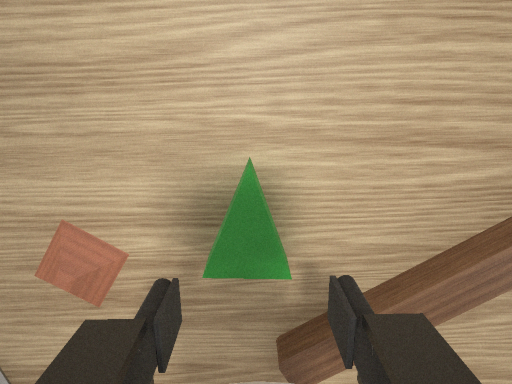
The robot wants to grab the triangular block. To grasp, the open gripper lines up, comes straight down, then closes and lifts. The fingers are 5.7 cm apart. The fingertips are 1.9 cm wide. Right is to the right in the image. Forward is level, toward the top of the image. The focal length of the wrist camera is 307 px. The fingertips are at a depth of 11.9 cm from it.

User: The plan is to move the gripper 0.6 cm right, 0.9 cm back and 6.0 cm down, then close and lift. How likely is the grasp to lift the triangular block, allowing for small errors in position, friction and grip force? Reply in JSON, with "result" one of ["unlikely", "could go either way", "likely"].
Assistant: {"result": "unlikely"}

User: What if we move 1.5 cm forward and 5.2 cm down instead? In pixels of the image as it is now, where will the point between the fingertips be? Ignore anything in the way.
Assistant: (253, 216)

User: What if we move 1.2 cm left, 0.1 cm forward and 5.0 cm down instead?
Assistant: (232, 241)
